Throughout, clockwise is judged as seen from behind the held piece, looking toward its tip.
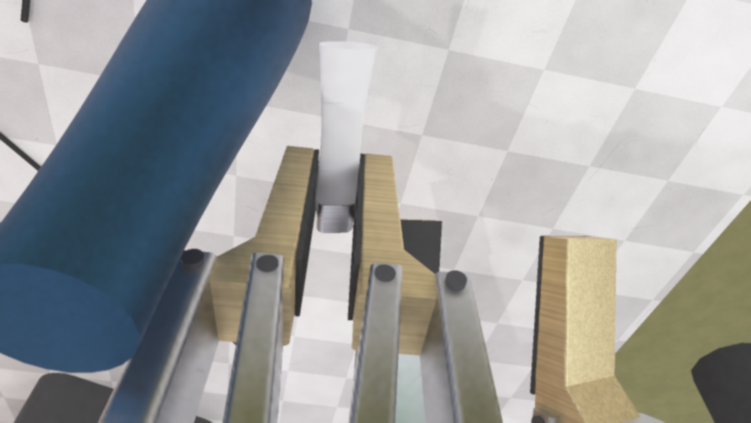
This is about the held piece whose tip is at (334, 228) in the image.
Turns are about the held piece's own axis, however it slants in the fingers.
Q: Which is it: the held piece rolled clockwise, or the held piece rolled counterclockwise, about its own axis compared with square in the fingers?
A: Counterclockwise
